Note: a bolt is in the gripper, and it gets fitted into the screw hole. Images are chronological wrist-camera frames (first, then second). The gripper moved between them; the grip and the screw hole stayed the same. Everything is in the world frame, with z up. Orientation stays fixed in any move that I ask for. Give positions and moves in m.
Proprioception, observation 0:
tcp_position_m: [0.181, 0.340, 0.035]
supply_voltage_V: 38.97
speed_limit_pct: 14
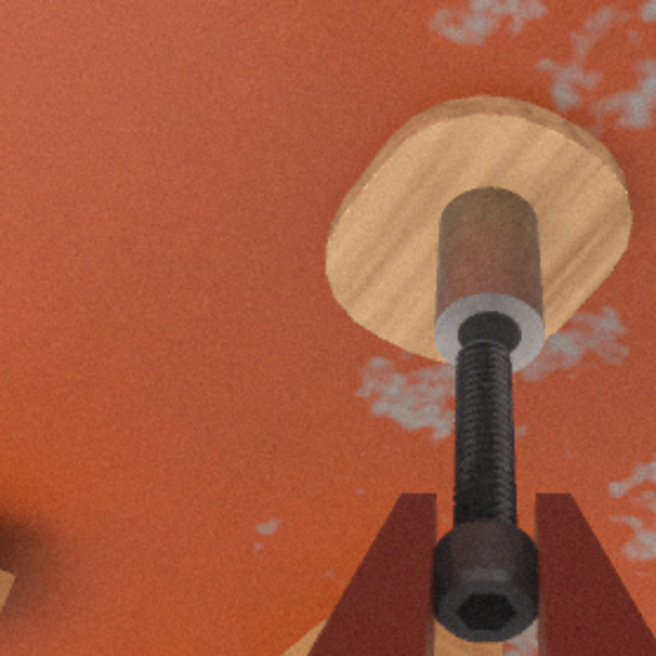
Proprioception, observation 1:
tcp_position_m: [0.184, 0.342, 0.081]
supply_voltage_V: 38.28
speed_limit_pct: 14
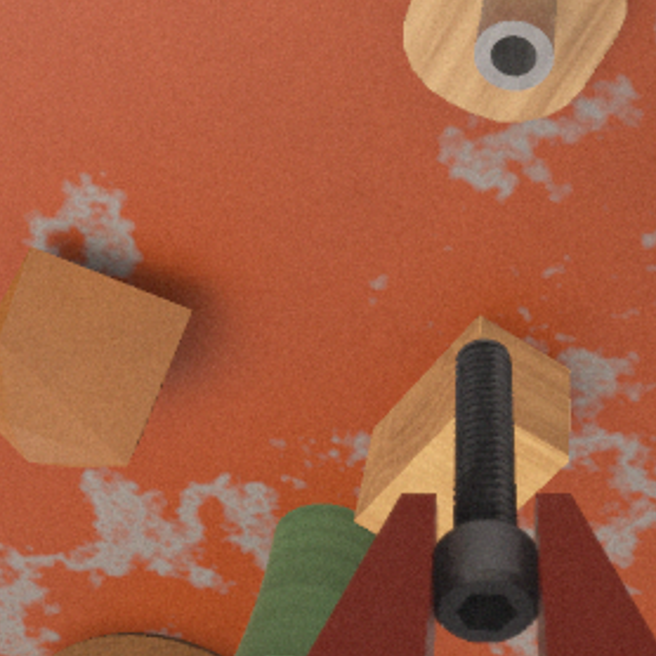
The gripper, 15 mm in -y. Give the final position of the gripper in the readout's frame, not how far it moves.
[0.184, 0.327, 0.081]

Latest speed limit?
14%
